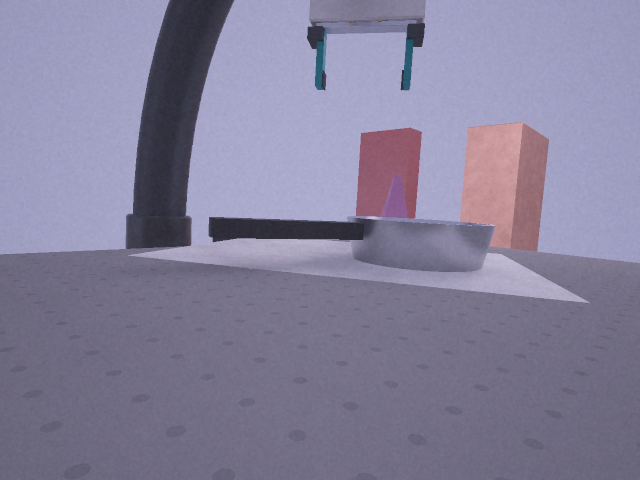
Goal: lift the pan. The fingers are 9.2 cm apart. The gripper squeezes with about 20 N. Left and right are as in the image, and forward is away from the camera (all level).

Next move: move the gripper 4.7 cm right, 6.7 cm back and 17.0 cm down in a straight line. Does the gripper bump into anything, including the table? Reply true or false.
true
